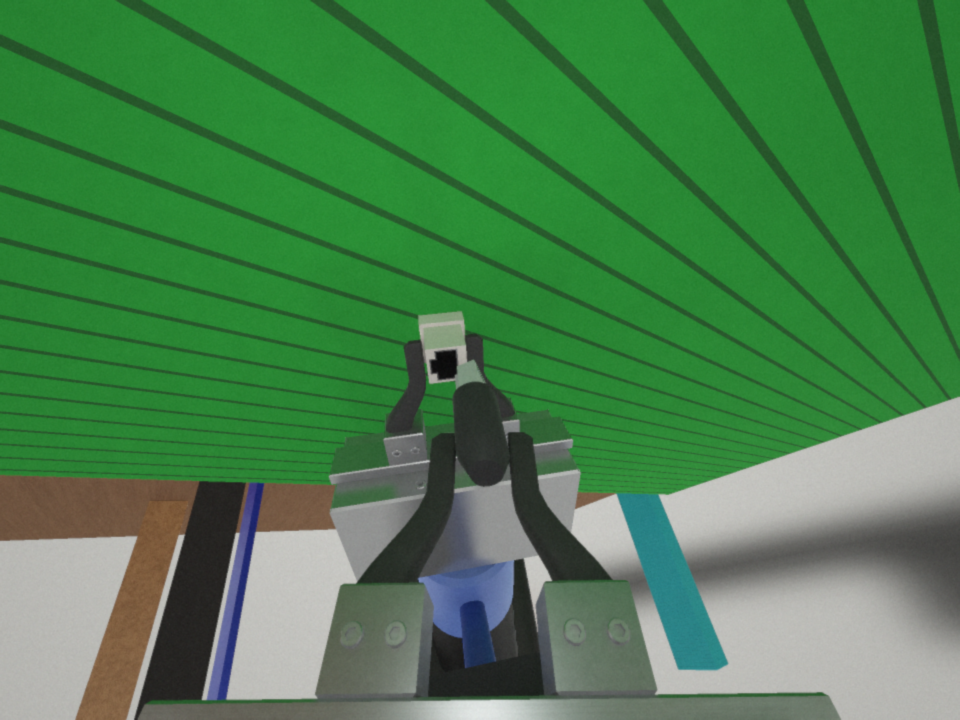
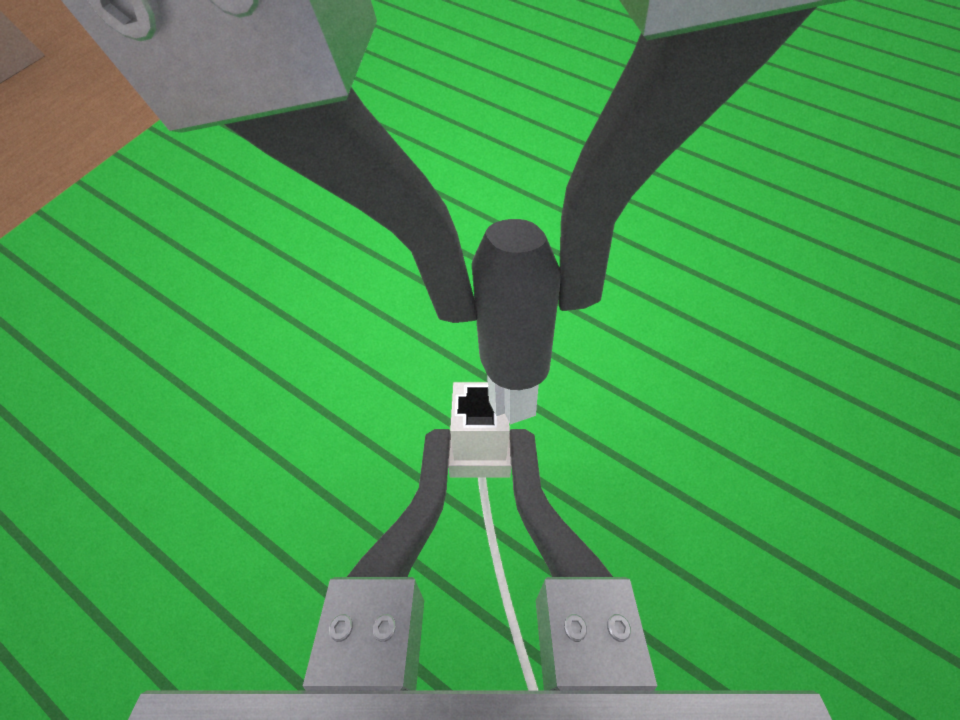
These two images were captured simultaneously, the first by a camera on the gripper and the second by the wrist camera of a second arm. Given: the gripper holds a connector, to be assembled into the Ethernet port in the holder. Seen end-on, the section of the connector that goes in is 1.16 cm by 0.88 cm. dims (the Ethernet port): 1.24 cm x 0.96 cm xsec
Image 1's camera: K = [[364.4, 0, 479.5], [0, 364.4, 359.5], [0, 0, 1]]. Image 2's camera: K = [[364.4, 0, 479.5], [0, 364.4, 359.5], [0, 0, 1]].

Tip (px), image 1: (471, 374)
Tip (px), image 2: (513, 402)
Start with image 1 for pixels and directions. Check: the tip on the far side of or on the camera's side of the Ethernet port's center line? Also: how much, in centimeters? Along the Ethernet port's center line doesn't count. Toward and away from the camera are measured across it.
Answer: 0.31 cm to the far side
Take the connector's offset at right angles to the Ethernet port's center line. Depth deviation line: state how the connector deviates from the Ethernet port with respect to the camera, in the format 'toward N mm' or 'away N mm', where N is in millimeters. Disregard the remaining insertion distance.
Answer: away 3.1 mm
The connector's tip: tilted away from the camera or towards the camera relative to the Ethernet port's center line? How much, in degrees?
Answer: 1° away
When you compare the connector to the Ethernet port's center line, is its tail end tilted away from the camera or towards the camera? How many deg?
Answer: 1° towards
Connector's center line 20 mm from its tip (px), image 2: (514, 345)
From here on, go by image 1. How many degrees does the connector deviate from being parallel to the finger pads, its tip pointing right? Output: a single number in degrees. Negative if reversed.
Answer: -6
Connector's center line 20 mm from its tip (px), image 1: (476, 411)
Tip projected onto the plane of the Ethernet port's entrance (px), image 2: (512, 412)
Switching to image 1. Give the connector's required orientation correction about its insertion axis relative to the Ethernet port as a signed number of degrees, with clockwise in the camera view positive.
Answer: 20°
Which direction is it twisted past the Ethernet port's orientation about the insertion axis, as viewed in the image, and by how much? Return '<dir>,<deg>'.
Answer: counterclockwise,20
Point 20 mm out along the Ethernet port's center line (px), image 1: (452, 400)
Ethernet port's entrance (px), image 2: (480, 405)
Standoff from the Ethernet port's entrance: 0.45 cm
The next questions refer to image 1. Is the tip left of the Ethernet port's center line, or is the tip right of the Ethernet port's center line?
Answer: Right
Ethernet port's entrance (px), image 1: (447, 364)
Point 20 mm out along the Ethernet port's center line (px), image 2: (480, 353)
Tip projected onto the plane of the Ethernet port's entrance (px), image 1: (469, 367)
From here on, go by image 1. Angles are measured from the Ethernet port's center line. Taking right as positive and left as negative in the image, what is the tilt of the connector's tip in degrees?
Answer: 3°
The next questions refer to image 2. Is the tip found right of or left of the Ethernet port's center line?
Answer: Right
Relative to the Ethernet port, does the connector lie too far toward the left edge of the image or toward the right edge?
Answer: It lies too far toward the right edge.
